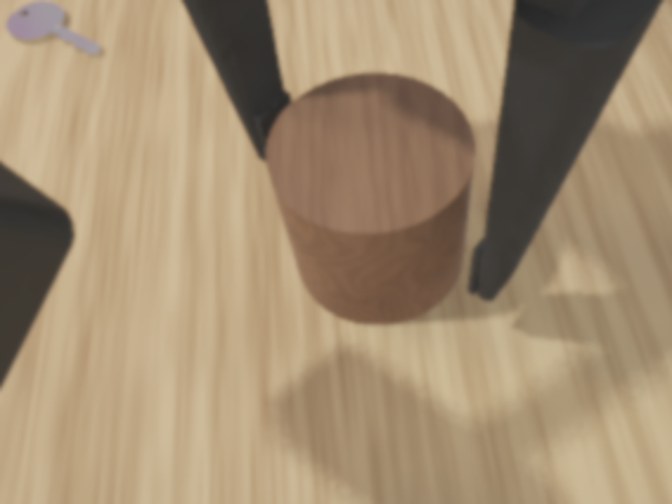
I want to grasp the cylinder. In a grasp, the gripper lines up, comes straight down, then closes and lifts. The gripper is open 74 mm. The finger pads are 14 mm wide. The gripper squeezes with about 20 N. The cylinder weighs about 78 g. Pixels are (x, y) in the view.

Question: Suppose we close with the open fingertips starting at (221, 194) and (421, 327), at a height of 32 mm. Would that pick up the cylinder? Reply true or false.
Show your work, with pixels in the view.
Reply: Way in: clear.
The fingers overlap it by 21 mm from their tips.
They meet a corner or a slope.
That's too steep for friction to hold.
Answer: false
